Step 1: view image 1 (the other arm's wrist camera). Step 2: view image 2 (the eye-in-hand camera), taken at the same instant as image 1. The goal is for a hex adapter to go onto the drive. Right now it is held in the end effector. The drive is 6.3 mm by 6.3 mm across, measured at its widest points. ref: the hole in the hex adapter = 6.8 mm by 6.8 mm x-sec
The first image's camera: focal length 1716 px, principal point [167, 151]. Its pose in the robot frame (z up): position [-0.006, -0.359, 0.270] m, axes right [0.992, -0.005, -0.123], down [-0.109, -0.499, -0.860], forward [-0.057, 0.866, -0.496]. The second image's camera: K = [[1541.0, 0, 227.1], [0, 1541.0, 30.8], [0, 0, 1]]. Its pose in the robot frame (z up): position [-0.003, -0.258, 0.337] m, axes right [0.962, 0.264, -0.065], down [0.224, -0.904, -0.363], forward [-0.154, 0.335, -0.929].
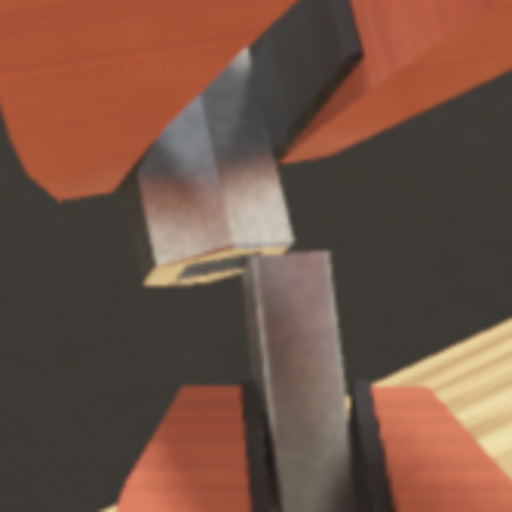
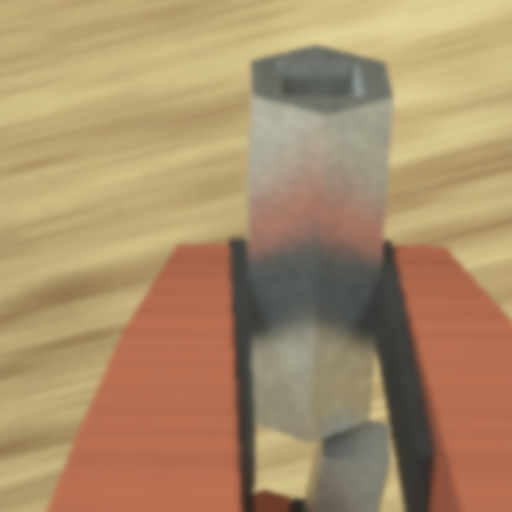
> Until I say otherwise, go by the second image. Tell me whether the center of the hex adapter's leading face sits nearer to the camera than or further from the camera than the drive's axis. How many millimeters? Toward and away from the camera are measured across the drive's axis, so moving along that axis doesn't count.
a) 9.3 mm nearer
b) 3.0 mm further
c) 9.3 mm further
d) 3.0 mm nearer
b

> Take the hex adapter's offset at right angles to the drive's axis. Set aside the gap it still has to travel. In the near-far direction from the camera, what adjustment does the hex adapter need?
Move it nearer the camera.

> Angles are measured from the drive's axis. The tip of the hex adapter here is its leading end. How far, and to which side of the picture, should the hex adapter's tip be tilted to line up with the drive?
7° to the left

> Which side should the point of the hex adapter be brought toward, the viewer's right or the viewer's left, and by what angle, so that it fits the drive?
The viewer's left, 7°

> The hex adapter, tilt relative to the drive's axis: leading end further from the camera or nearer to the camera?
Further

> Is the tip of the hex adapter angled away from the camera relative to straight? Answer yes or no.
yes
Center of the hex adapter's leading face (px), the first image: [218, 266]
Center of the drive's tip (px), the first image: [284, 262]
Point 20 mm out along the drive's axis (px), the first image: [259, 35]
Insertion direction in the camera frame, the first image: [0.09, 0.95, -0.29]
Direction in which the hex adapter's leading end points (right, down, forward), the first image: [0.21, 0.95, -0.24]
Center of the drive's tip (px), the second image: [355, 439]
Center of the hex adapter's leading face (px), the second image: [304, 398]
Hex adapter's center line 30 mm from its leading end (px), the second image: [318, 116]
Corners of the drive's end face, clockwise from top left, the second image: [321, 412], [387, 423], [391, 467], [321, 456]
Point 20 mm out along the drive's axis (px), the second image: [397, 255]
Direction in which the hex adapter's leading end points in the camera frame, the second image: [-0.02, 0.91, 0.42]
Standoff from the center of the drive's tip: 0.9 mm
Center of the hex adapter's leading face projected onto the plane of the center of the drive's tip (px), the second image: [302, 406]
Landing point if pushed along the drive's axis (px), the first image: [219, 276]
